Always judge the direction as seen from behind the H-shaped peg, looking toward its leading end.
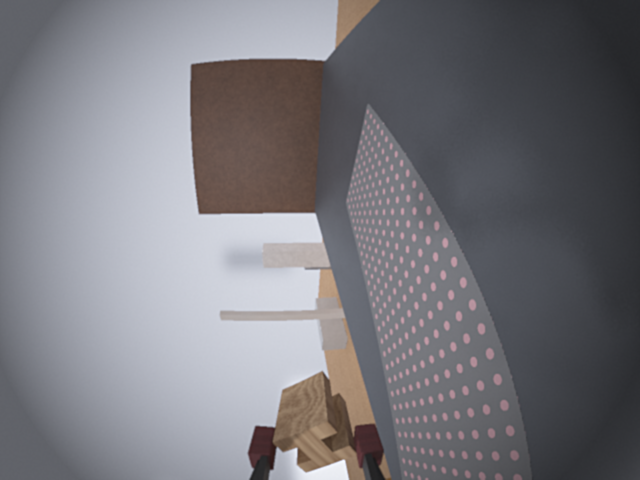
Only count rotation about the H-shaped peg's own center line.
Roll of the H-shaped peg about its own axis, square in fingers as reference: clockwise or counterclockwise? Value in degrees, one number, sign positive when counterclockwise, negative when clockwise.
+30
